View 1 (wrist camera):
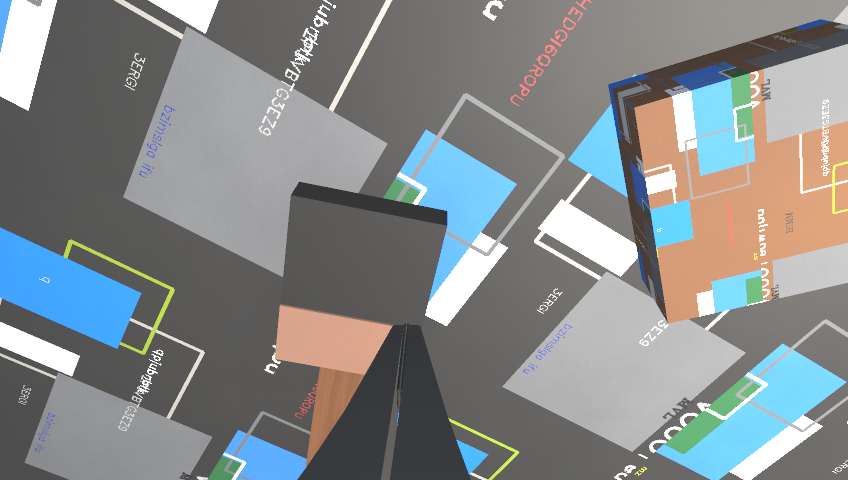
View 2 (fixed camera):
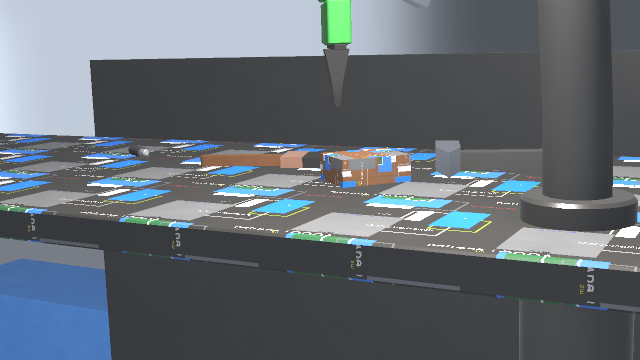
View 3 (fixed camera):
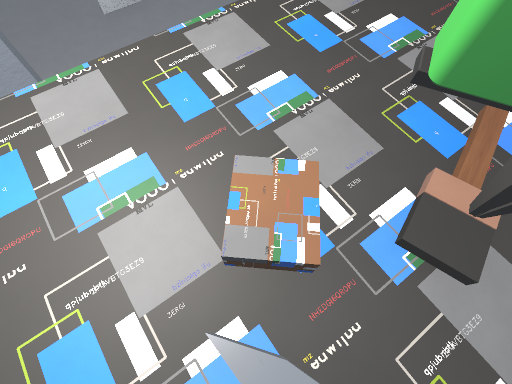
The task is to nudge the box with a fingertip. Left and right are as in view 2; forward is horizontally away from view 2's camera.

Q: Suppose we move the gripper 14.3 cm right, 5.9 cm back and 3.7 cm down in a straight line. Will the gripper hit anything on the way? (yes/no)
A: no
